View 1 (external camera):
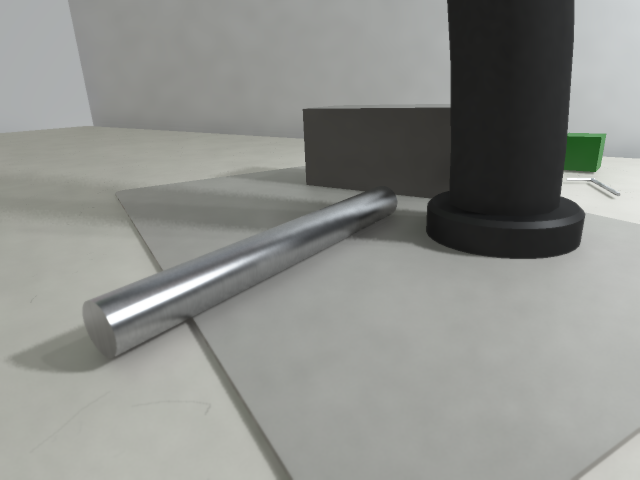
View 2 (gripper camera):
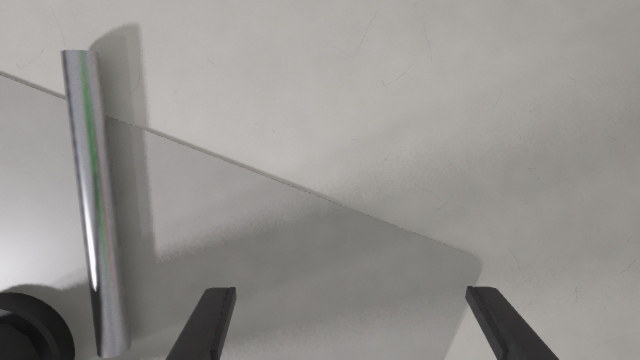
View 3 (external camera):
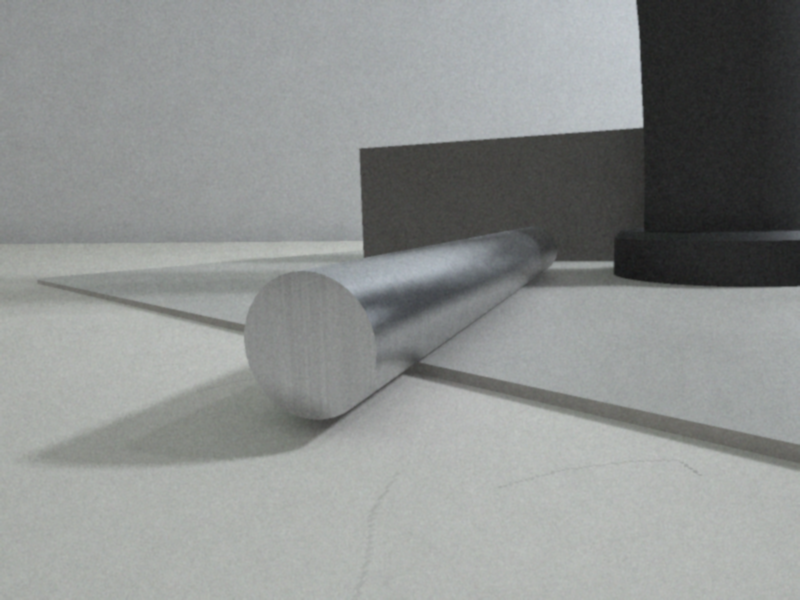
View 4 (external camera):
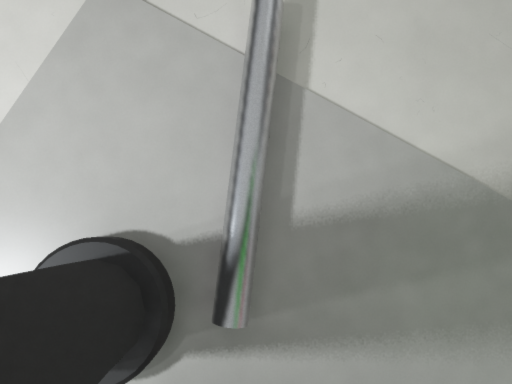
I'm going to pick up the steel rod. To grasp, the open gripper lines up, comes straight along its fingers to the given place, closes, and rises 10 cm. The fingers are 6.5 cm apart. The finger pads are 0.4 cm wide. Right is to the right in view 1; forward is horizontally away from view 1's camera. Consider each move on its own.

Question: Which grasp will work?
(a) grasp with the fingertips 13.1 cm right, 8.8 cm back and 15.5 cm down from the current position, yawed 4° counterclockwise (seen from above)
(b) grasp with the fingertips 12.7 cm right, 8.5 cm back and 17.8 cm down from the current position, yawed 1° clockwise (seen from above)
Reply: (b)

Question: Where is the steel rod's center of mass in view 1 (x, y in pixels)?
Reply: (289, 243)

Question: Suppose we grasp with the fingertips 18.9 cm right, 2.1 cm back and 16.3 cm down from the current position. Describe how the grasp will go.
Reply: It slips out of the fingers as they lift.

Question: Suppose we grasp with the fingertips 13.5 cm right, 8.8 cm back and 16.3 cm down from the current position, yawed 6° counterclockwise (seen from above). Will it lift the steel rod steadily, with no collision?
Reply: No

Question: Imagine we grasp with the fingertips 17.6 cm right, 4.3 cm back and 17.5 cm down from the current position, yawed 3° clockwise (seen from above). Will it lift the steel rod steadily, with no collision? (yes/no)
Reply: no

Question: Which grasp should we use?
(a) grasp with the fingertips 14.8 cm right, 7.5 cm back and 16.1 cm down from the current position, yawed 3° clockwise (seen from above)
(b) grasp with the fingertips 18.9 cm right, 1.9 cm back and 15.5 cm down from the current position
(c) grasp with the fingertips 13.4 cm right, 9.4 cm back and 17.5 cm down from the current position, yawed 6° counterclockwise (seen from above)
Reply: (c)

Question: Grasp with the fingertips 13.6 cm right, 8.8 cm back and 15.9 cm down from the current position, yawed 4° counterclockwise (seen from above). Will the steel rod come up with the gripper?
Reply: No.

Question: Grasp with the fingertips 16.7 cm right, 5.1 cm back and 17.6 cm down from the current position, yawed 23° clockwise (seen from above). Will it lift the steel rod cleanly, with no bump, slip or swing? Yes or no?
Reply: No
